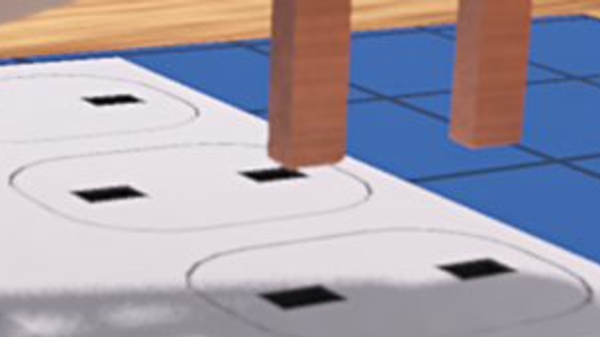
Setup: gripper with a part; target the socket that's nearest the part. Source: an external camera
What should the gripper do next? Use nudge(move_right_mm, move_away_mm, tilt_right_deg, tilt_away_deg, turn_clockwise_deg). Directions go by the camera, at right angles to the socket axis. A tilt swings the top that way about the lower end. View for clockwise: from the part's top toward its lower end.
nudge(0.2, 0.0, 0, 0, 0)
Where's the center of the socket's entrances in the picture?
[392, 282]
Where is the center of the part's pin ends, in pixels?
[397, 152]
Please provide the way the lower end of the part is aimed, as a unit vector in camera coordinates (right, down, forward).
[-0.08, 0.90, 0.42]
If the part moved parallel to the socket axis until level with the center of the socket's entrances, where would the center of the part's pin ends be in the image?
[390, 282]
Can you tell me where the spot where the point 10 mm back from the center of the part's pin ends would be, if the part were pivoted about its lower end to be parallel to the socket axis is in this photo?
[403, 51]
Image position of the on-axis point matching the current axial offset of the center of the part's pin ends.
[400, 152]
